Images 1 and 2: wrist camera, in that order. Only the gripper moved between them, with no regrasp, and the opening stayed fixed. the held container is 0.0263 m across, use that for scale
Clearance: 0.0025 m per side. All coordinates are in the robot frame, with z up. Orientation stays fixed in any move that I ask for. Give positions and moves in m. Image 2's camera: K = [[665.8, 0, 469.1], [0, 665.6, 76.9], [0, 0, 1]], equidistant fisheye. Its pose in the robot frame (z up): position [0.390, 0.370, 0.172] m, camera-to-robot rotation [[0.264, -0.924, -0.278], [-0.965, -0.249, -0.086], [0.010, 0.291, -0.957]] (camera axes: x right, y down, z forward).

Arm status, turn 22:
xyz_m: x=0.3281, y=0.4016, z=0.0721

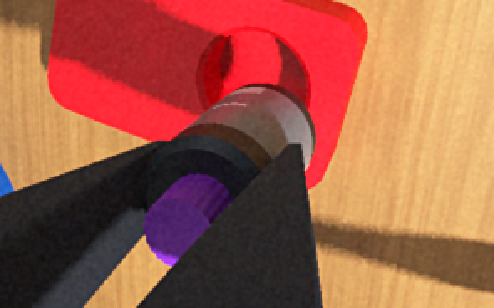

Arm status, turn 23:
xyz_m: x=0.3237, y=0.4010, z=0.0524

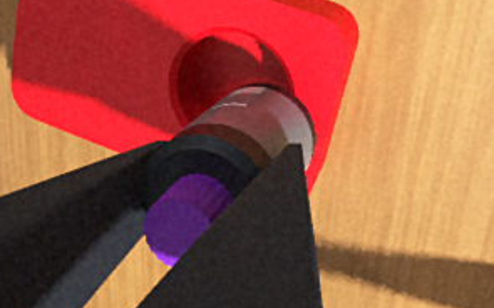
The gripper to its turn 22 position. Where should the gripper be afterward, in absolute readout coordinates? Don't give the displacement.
x=0.3281, y=0.4016, z=0.0721

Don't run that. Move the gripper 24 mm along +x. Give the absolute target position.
x=0.3477, y=0.4010, z=0.0524
